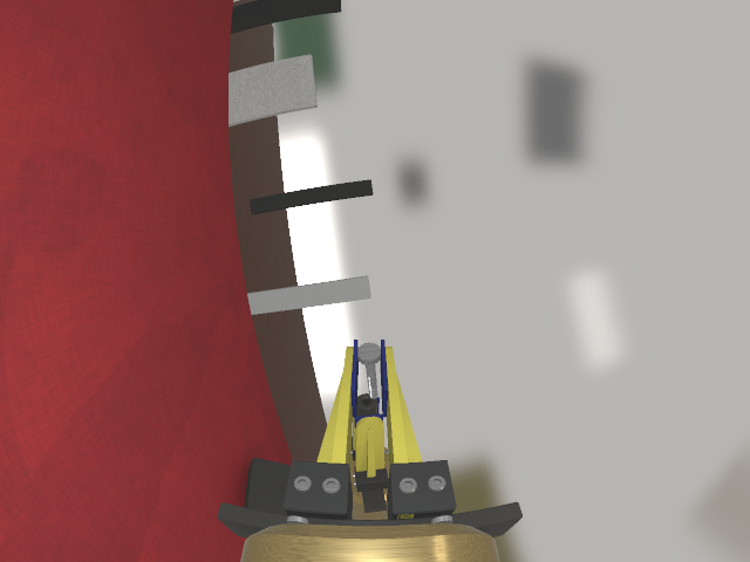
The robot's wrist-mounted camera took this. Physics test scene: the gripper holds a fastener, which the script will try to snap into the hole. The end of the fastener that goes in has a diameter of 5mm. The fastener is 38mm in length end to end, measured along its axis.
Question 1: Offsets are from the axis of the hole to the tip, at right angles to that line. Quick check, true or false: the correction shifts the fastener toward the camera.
False
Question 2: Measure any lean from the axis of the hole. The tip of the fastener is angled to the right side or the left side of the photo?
It is angled to the right side.
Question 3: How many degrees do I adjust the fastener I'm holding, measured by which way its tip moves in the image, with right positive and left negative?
-4°
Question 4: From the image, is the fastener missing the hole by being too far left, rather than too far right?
No
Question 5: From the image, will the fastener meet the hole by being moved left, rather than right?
Yes
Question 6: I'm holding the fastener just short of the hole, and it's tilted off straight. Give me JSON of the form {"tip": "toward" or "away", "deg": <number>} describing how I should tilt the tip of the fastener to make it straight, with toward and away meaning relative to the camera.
{"tip": "toward", "deg": 9}
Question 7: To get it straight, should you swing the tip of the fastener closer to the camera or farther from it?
closer
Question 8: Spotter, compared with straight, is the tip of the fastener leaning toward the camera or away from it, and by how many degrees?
Away from the camera, 9°
